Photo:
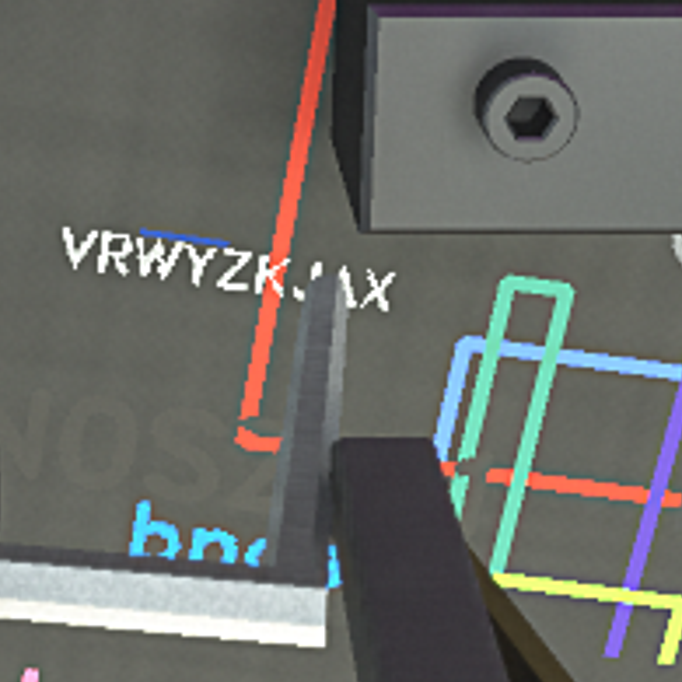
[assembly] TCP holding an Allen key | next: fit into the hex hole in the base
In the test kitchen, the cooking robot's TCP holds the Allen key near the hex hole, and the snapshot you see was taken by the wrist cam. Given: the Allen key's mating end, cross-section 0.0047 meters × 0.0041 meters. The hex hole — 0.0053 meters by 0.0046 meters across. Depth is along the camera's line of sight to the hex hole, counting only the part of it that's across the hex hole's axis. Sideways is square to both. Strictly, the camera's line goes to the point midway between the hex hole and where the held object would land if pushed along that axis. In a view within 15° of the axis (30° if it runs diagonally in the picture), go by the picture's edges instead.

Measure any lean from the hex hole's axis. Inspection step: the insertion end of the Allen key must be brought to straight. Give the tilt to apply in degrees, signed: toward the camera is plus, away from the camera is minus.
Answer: 10°

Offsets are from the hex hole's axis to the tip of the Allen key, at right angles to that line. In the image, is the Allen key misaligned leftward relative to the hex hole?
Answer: Yes

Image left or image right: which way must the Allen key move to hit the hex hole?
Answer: Image right

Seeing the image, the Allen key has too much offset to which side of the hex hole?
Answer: The left

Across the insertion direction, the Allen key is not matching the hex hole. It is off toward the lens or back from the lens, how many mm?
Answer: Back from the lens, 4 mm.

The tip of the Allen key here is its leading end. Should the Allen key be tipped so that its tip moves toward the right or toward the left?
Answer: Its tip should move toward the left.

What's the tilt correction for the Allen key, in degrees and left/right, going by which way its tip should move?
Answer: 5° left
